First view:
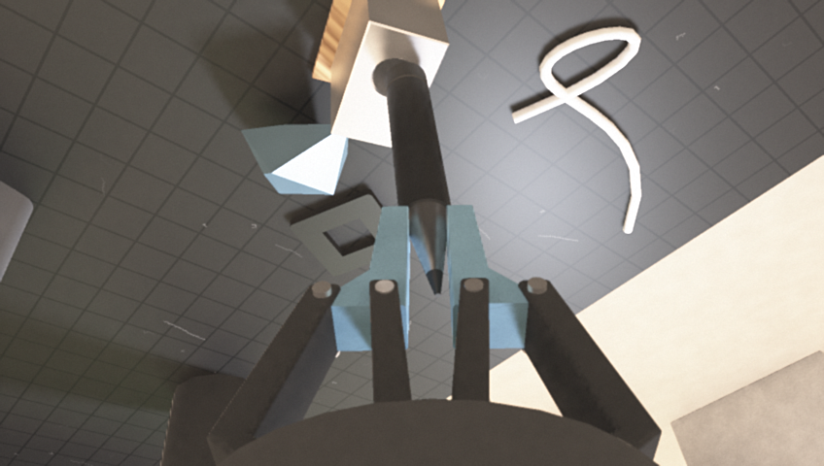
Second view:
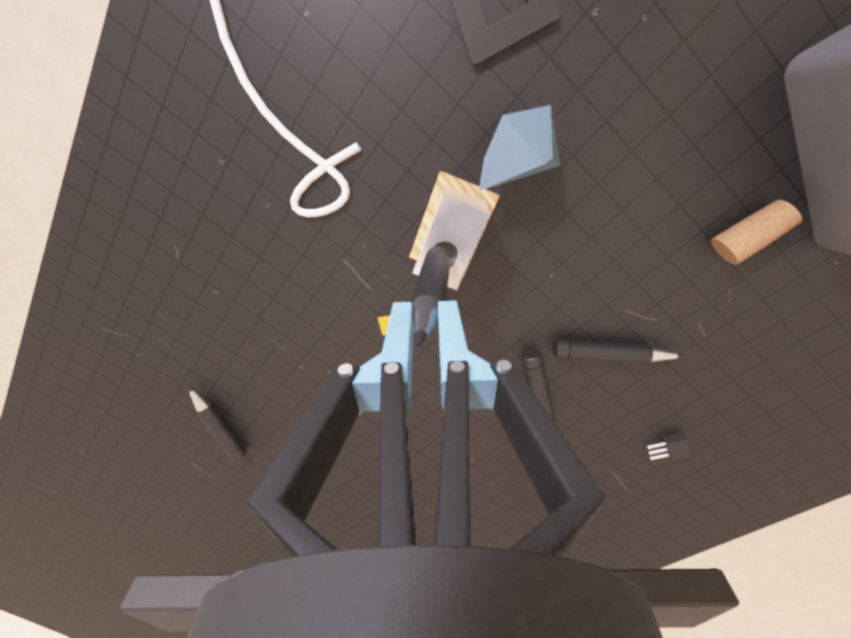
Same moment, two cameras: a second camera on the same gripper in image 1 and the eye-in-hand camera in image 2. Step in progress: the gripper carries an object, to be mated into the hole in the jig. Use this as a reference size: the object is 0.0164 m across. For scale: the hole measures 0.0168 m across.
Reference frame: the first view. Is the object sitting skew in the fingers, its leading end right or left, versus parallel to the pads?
Left
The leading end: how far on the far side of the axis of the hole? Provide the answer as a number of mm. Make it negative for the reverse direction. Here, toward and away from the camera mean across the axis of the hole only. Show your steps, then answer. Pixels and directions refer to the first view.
The first view: leading end at (405, 79), hole at (394, 78)
The second view: leading end at (437, 258), hole at (444, 255)
Let g be the gap along the axis, d the offset away from the first view's camera, and s the offset to the right in the first view
s ≈ 4.3 mm
In the first view it looks 0.9 mm out along the axis: 0.55 g + 0.84 d - 0.01 s = 0.9
In the second view it looks 2.8 mm out along the axis: 0.29 g - 0.93 d + 0.23 s = 2.8
Solving: g = 3.2 mm, d = -1.0 mm
Final answer: -1.0
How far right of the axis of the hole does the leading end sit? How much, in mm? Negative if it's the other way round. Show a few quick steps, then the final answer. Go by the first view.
Leading end at (405, 79), hole at (394, 78)
Gap along the axis ≈ 3.2 mm
Pushed straight in, it lands at (404, 74)
Its miss has a component of 11.1 px right
Scale that way ≈ 2.57 px/mm
Offset = 11.1 / 2.57 = 4.3 mm
Final answer: 4.3
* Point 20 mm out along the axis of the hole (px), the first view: (398, 108)
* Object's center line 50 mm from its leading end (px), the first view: (418, 163)
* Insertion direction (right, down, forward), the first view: [-0.09, -0.73, 0.68]
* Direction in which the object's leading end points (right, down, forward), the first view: [-0.09, -0.73, 0.68]
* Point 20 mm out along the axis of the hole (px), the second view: (443, 265)
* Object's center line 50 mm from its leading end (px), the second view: (431, 288)
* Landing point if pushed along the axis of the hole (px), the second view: (438, 256)
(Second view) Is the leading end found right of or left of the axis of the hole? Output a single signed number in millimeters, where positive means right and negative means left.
-3.9
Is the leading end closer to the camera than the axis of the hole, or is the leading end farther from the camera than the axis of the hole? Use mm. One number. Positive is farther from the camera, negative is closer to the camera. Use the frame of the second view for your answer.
2.1
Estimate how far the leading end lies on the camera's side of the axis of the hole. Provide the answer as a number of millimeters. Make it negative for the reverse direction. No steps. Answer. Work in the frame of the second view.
-2.1
